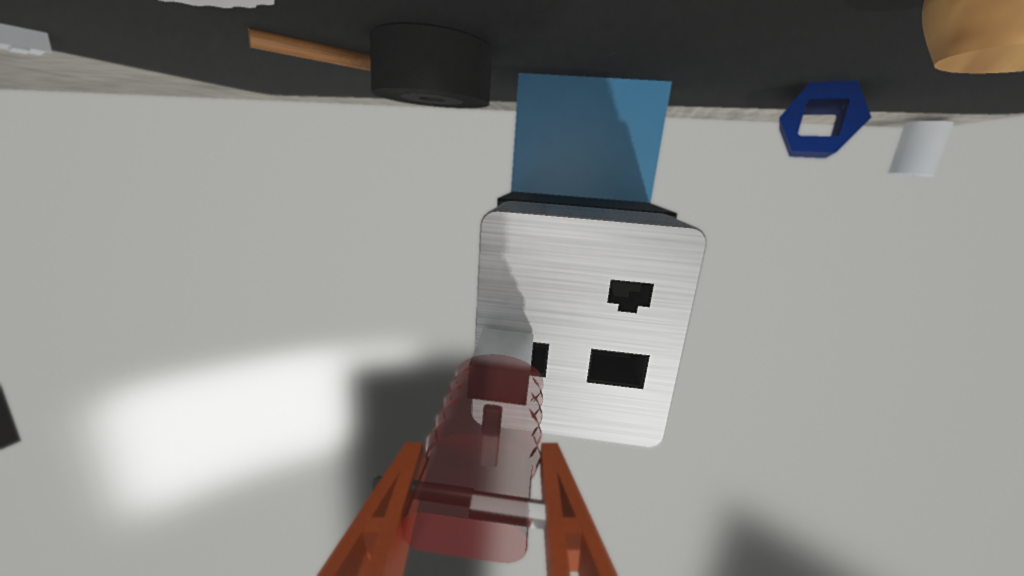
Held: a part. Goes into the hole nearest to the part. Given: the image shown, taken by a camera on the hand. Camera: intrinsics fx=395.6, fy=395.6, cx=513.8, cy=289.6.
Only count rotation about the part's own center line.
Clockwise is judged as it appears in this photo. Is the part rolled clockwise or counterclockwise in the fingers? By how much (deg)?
5° clockwise
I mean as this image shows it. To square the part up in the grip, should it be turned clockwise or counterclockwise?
Counterclockwise
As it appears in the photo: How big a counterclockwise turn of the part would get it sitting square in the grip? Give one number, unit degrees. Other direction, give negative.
5
